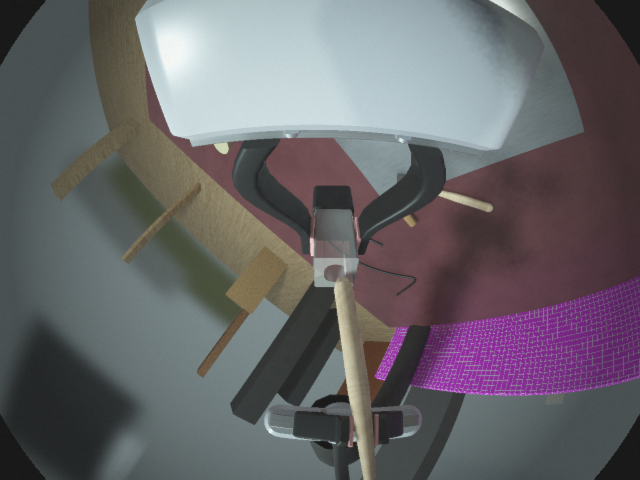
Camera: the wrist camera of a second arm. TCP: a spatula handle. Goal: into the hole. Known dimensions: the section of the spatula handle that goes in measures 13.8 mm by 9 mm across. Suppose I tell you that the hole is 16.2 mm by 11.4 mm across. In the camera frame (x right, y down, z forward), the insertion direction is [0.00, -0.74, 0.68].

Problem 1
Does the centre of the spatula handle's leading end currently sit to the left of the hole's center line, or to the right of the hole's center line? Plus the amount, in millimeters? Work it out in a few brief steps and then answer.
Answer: Leading end at (341, 280), hole at (335, 273)
Gap along the axis ≈ 1.5 mm
Pushed straight in, it lands at (341, 278)
Its miss has a component of 6.4 px right
Scale that way ≈ 1.89 px/mm
Offset = 6.4 / 1.89 = 3.4 mm
Answer: Right, 3.4 mm
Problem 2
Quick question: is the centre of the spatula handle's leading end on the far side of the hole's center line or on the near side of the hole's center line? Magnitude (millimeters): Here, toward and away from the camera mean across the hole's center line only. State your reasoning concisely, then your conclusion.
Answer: Leading end at (341, 280), hole at (335, 273)
Gap along the axis ≈ 1.5 mm
Pushed straight in, it lands at (341, 278)
Its miss has a component of 5.0 px to the far side
Scale that way ≈ 1.03 px/mm
Offset = 5.0 / 1.03 = 4.9 mm
Answer: Far side, 4.9 mm
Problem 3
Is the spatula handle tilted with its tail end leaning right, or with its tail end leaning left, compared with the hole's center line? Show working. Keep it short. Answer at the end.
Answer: Leading end at (341, 280)
50 mm back along its center line: (356, 375)
If it were straight, that would be at (346, 375)
The difference has a component of 10.3 px right
At about 2.27 px/mm, that's 10.3 / 2.27 = 4.5 mm
Its tail end leans asin(4.5 / 50) = 5° that way, so its leading end points left
Answer: Right
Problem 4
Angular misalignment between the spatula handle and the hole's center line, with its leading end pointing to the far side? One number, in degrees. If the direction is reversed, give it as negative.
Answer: -4
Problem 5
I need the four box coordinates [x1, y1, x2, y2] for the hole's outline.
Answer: [324, 264, 346, 281]
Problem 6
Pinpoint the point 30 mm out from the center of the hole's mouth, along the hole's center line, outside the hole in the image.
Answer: (337, 327)
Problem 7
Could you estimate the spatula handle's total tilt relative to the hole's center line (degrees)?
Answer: 7 deg
